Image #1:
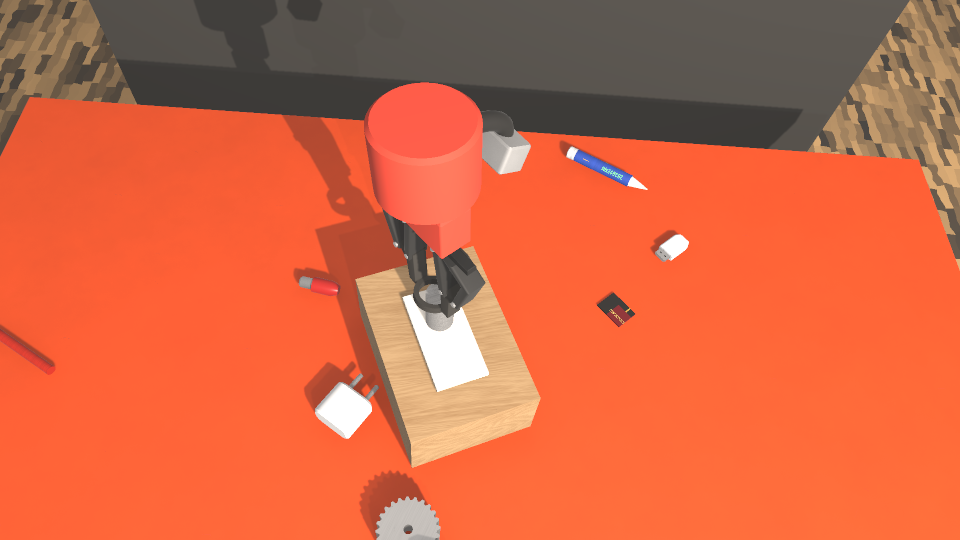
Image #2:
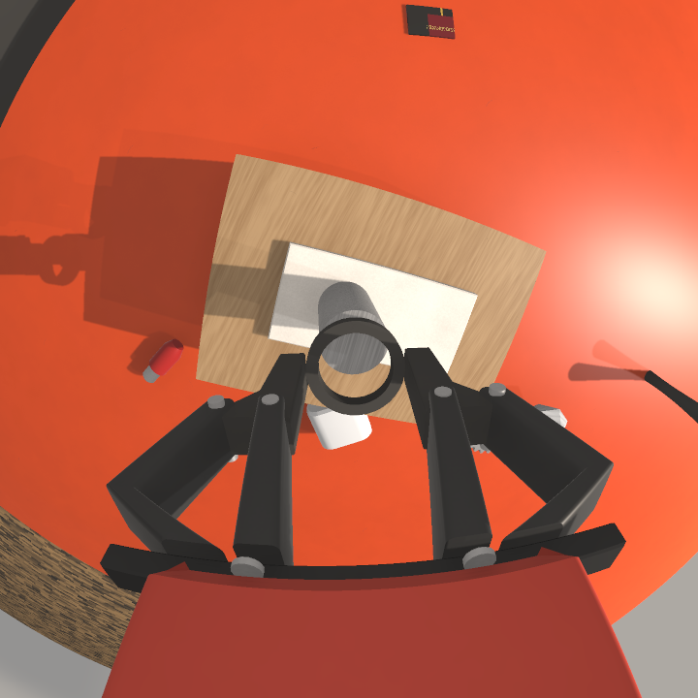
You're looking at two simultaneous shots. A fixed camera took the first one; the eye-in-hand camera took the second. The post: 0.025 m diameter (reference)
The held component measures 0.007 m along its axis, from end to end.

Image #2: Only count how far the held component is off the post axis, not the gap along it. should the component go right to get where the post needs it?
yes
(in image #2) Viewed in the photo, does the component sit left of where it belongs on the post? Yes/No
Yes
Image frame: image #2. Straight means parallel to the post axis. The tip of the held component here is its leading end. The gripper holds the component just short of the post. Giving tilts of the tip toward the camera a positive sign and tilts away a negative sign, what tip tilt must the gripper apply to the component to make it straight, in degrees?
+8.5°
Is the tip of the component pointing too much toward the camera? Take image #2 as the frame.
No
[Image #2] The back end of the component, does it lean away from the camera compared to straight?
No
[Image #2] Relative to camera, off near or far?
Far
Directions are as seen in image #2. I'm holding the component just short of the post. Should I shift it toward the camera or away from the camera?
I should shift it toward the camera.
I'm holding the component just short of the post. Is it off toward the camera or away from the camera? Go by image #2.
It's off away from the camera.
